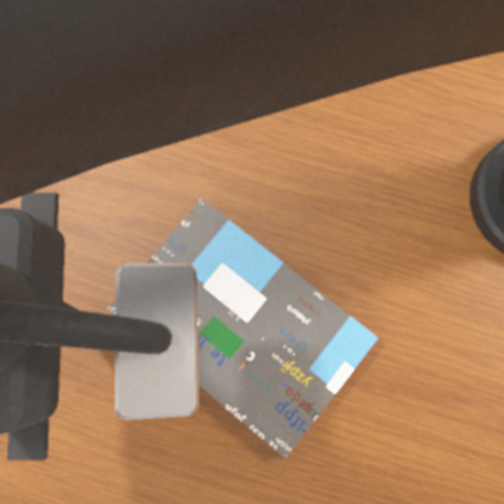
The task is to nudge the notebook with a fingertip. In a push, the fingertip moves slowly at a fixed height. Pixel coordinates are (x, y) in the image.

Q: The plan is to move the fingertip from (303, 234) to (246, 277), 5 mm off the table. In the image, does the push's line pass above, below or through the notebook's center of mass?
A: Above it

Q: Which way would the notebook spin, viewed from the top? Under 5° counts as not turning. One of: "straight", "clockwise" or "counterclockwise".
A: counterclockwise
